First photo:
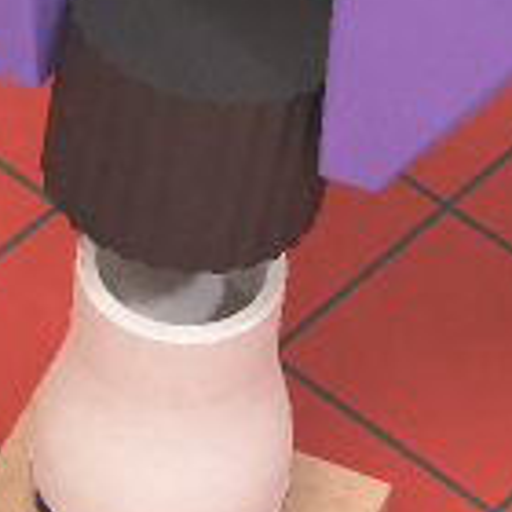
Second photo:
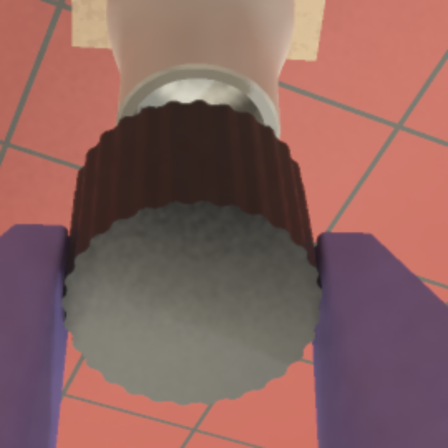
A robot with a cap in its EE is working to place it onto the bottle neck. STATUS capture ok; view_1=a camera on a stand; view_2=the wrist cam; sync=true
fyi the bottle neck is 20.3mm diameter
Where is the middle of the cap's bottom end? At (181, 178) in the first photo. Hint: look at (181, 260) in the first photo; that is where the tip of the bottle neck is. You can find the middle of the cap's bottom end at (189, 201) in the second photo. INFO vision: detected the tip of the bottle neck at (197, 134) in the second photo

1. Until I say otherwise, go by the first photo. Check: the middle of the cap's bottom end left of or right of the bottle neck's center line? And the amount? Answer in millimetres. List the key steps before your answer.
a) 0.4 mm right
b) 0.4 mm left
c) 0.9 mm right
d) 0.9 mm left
Leading end at (181, 178), bottle neck at (181, 260)
Gap along the axis ≈ 11.8 mm
Pushed straight on, it lands at (172, 262)
Its miss has a component of 9.4 px left
Scale that way ≈ 10.45 px/mm
Offset = 9.4 / 10.45 = 0.9 mm
Answer: d

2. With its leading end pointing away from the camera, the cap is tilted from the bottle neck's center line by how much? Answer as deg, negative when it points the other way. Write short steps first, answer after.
Leading end at (181, 178)
20 mm back along its center line: (213, 10)
If it were straight, that would be at (197, 26)
The difference has a component of 18.7 px away from the camera
At about 7.82 px/mm, that's 18.7 / 7.82 = 2.4 mm
Its back end leans asin(2.4 / 20) = 7° that way, so its leading end points toward the camera
Answer: -7

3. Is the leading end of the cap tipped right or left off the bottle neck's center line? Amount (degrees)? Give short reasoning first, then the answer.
Leading end at (181, 178)
20 mm back along its center line: (213, 10)
If it were straight, that would be at (197, 26)
The difference has a component of 15.2 px right
At about 11.2 px/mm, that's 15.2 / 11.2 = 1.4 mm
Its back end leans asin(1.4 / 20) = 4° that way, so its leading end points left
Answer: left, 4°

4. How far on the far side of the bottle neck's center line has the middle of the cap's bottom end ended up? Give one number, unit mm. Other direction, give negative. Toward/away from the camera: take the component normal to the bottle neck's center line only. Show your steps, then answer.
The first photo: leading end at (181, 178), bottle neck at (181, 260)
The second photo: leading end at (189, 201), bottle neck at (197, 134)
Let g be the gap along the axis, d the offset away from the first photo's camera, and s the offset to the right in the first photo
s ≈ -0.9 mm
In the first photo it looks 7.6 mm out along the axis: 0.67 g + 0.75 d = 7.6
In the second photo it looks 7.7 mm out along the axis: 0.61 g - 0.76 d - 0.21 s = 7.7
Solving: g = 11.8 mm, d = -0.4 mm
Answer: -0.4
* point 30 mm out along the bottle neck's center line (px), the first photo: (205, 38)
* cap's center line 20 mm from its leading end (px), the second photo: (192, 309)
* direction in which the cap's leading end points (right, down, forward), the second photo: [-0.03, -0.58, 0.81]
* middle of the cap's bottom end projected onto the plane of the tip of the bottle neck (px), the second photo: (191, 137)

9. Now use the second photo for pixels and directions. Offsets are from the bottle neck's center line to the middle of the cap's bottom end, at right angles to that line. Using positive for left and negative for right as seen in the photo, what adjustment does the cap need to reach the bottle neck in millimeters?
-0.8 mm

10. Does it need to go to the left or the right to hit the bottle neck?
right

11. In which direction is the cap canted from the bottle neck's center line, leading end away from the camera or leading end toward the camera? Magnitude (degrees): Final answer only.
away, 8°

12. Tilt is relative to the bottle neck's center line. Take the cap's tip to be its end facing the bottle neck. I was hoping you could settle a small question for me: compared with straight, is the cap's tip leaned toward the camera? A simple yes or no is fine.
No
